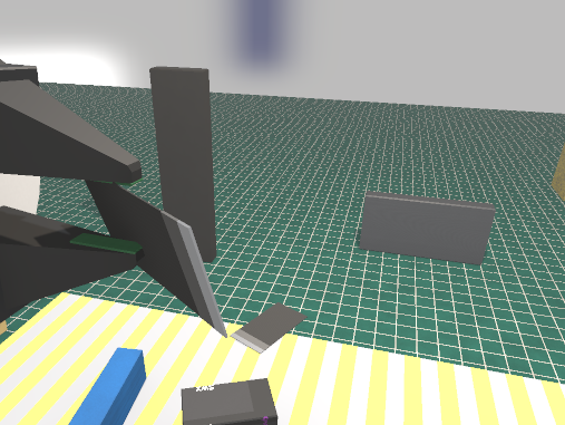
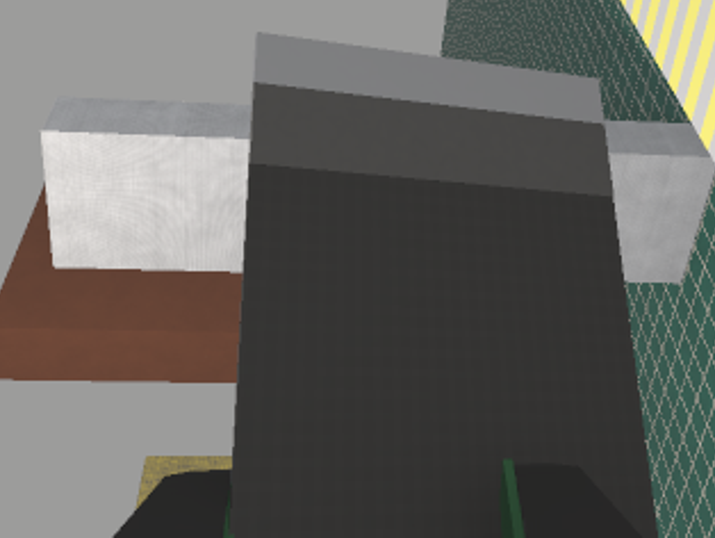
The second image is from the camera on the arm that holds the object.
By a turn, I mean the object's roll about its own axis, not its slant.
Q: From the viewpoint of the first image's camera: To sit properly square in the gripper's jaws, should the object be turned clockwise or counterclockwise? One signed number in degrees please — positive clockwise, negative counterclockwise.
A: 19.1
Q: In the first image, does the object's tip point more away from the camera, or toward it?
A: Toward
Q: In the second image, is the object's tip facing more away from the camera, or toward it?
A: Away
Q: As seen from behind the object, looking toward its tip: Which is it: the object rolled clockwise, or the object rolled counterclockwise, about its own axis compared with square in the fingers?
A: Clockwise
